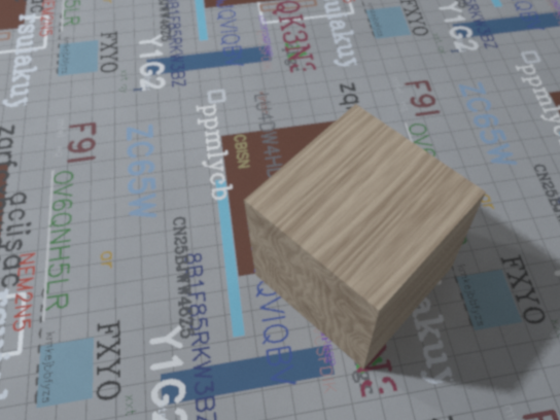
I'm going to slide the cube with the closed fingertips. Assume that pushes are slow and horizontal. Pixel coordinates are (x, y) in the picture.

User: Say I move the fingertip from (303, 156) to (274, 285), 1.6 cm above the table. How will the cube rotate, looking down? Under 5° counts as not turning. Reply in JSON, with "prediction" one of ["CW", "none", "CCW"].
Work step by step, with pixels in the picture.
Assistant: In the picture, it goes mostly down.
The center of mass is at (359, 237). Projected to the push's height, it's at (357, 253).
The push's line passes left of the center of mass.
Pushing down, left of the center of mass, turns it counterclockwise.
Answer: {"prediction": "CCW"}
